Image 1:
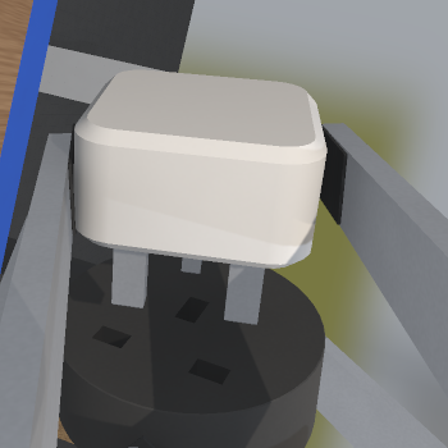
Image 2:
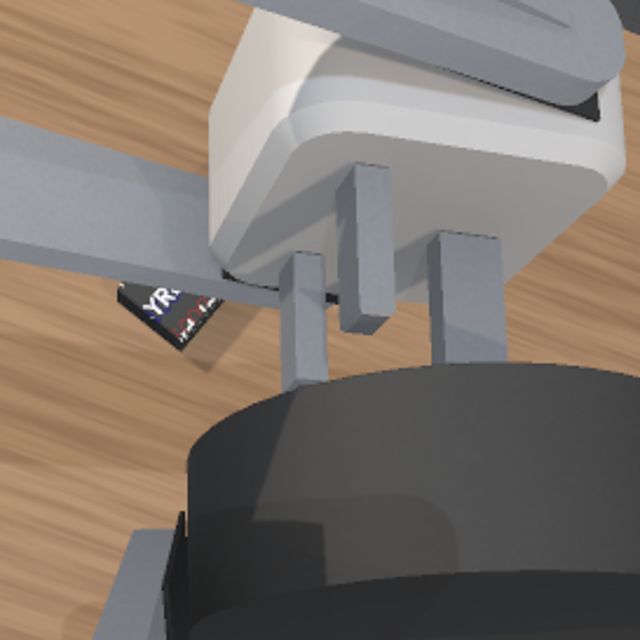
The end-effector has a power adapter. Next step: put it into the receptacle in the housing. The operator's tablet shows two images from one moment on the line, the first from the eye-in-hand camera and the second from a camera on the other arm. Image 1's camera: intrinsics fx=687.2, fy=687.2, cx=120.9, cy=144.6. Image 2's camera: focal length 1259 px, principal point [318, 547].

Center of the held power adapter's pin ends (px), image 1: [188, 283]
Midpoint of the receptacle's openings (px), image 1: [178, 327]
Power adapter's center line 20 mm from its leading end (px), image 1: [196, 197]
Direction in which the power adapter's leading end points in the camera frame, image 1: [-0.04, 0.92, 0.38]
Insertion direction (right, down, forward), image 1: [0.00, 0.93, 0.38]
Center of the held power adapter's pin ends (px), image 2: [411, 368]
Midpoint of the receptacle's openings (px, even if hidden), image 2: [402, 461]
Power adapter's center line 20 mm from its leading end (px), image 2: [404, 209]
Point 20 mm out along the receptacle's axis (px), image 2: [393, 300]
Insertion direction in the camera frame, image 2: [0.04, 0.97, -0.24]
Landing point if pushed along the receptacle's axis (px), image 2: [416, 457]
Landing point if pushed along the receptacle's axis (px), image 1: [186, 326]

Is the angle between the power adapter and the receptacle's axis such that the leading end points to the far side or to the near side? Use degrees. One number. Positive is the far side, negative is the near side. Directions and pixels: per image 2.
2

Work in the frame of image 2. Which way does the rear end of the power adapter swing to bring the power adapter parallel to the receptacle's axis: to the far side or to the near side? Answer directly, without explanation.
Far side

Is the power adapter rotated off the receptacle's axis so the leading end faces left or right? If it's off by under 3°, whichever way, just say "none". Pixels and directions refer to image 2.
none

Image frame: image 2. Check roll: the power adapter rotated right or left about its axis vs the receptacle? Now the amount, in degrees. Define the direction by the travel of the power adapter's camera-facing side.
Right, 18°

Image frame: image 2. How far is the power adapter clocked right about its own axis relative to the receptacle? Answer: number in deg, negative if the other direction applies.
18

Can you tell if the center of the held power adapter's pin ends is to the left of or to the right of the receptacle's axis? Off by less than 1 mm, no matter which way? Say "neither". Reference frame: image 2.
Right

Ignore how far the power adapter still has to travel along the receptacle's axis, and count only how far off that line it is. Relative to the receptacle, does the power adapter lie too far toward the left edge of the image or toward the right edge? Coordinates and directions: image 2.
It lies too far toward the right edge.

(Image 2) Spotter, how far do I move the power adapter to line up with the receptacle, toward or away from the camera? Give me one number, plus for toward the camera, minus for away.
-1.2 mm

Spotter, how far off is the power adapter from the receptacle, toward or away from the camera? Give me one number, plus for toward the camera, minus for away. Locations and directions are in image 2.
+1.2 mm
